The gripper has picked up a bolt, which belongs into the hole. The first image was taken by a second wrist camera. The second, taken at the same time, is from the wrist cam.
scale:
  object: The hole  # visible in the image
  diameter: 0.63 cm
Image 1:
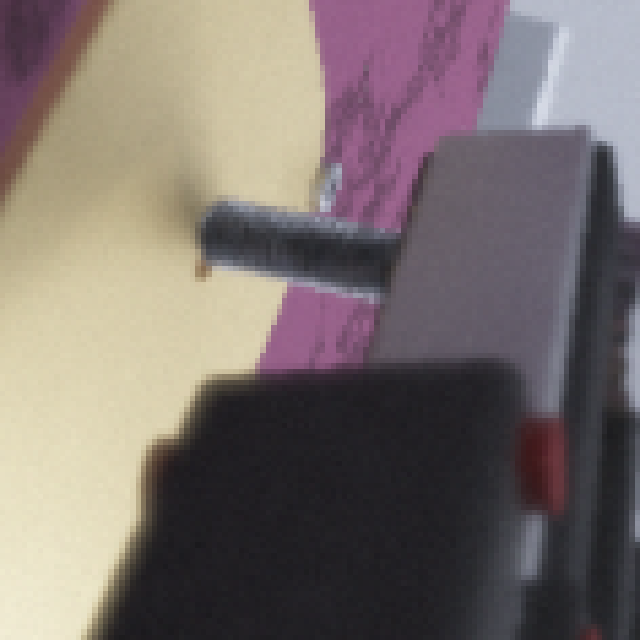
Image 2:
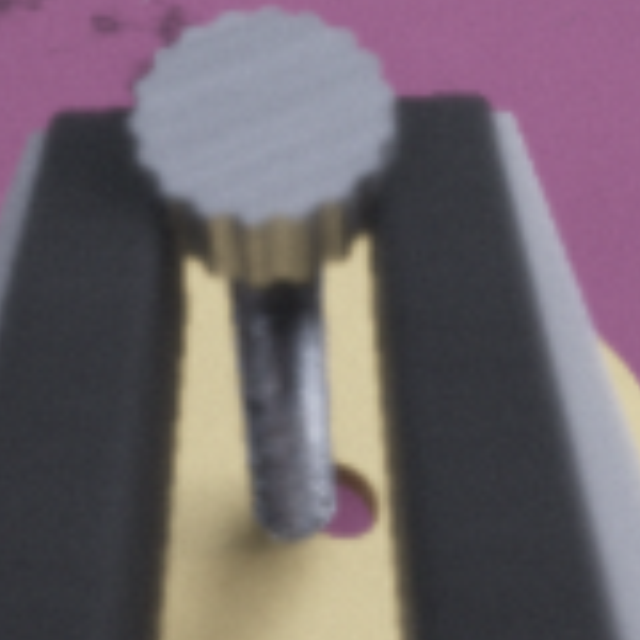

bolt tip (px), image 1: (216, 231)
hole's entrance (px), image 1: (211, 245)
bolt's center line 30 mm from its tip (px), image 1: (534, 296)
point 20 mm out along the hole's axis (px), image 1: (436, 303)
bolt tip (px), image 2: (292, 501)
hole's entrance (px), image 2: (336, 499)
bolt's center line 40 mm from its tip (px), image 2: (263, 124)
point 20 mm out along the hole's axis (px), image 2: (409, 284)
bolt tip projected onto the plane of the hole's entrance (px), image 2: (289, 512)
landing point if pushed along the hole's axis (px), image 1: (204, 228)

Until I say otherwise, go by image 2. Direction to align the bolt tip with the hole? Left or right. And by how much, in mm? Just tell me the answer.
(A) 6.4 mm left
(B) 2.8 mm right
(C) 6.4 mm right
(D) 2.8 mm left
B

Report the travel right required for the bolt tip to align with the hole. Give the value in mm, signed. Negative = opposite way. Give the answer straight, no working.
2.8

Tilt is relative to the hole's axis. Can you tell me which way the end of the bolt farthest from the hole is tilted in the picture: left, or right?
Left

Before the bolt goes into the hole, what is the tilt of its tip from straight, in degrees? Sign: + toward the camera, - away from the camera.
-17°

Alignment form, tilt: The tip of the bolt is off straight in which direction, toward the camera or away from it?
The tip is off straight by 17° away from the camera.

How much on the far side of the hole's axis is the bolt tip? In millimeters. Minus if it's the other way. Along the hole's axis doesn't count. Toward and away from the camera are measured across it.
-2.6

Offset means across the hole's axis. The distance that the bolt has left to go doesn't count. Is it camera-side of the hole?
Yes.

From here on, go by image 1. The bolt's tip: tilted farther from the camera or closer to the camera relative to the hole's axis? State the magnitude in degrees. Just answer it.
farther, 20°

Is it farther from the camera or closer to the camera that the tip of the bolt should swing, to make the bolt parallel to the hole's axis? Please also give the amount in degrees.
closer, 20°
